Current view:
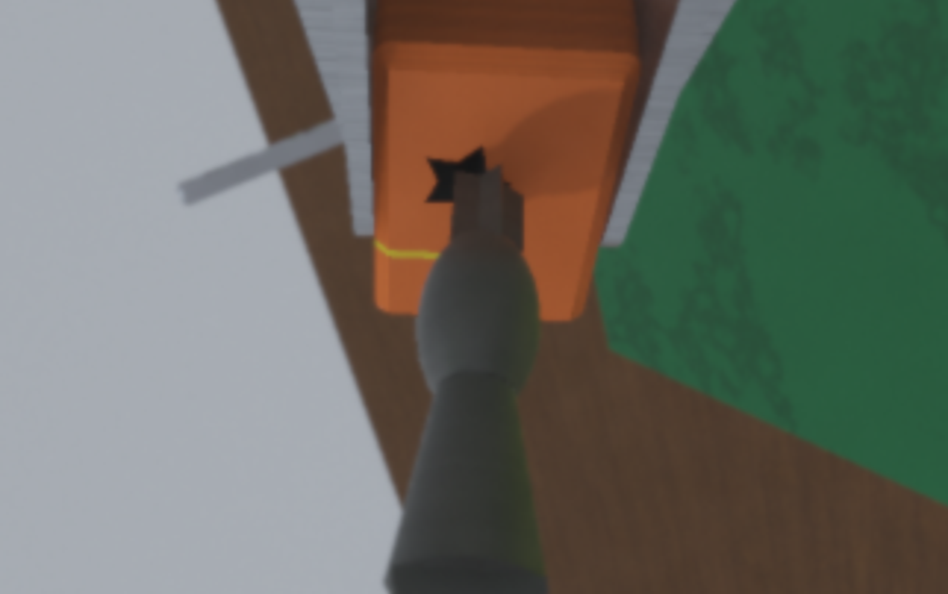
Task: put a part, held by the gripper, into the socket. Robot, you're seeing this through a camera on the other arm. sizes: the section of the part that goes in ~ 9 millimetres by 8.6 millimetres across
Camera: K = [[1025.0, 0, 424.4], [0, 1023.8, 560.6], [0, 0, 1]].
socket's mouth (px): (464, 182)
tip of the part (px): (485, 191)
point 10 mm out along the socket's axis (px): (463, 243)
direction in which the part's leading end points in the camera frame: [0.06, -0.87, 0.48]
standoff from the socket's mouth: 0.001 m
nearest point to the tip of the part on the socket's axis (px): (464, 191)
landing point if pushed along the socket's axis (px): (485, 183)
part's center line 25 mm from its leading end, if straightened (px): (484, 354)

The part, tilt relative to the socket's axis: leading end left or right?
right

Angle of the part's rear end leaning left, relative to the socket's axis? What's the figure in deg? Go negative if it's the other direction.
2

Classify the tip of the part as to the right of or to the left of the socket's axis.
right

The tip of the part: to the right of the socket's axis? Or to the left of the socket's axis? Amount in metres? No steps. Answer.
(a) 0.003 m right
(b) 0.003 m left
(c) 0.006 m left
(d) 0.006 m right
a

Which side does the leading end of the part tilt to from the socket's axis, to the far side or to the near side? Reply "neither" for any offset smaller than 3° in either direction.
neither
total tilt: 2°
